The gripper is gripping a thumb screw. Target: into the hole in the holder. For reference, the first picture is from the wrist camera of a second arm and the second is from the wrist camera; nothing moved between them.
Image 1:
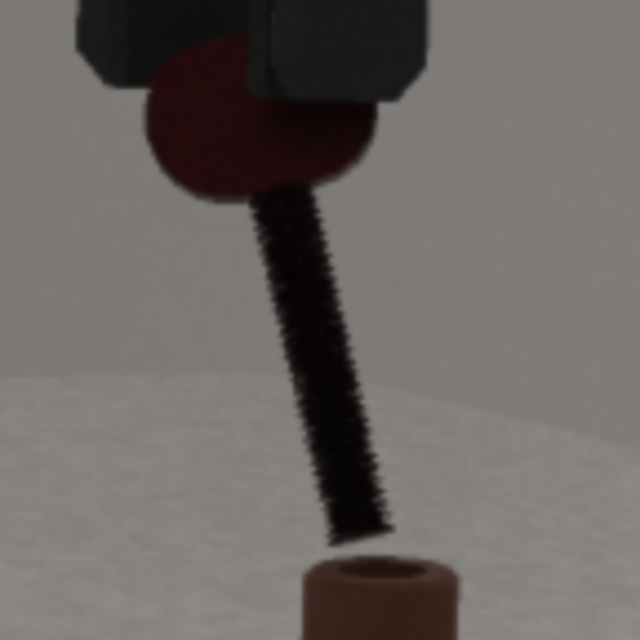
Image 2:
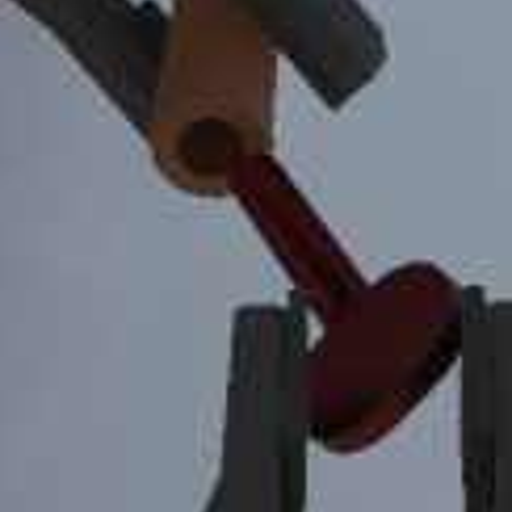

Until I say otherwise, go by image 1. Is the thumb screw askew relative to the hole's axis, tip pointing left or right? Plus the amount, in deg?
Right, 15 degrees
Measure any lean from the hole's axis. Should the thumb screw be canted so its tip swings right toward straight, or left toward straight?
Left
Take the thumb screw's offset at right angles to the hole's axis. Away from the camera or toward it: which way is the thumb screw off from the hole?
away
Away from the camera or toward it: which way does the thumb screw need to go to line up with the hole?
toward
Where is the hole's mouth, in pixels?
(382, 569)
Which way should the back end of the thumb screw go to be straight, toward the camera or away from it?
Toward the camera, by 14°.
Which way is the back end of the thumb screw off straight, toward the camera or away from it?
Away from the camera, by 14°.
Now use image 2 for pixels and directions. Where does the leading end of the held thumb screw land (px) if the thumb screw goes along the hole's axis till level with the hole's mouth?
(255, 169)
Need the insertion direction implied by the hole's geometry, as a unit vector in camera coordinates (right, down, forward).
[-0.16, -0.39, 0.91]
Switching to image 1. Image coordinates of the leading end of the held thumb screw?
(362, 539)
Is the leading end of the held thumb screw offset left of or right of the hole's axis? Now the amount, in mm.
Left, 1.1 mm
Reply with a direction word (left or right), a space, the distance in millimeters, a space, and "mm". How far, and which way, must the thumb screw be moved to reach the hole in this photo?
right 1.1 mm
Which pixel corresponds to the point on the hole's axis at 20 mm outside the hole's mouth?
(395, 201)
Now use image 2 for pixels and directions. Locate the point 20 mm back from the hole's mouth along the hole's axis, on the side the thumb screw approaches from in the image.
(193, 300)
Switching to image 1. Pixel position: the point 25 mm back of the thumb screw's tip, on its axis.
(261, 107)
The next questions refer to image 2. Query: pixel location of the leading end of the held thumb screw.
(254, 176)
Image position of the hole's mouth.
(210, 148)
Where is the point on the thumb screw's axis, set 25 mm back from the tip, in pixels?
(384, 361)
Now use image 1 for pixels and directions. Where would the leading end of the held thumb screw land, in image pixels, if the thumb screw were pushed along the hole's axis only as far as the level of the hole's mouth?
(361, 557)
